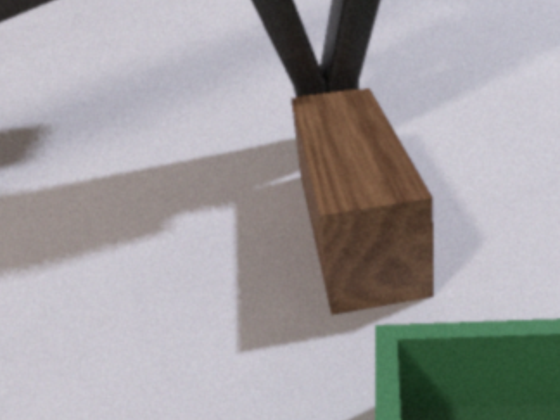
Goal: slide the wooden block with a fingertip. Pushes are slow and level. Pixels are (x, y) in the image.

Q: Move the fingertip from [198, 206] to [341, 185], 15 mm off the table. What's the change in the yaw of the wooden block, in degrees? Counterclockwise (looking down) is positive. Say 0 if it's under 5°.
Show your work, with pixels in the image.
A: In the image, it goes mostly right.
The center of mass is at [353, 185].
The push's line passes through the center of mass.
Pushing right, through the center of mass, slides it with almost no turn.
Answer: 0
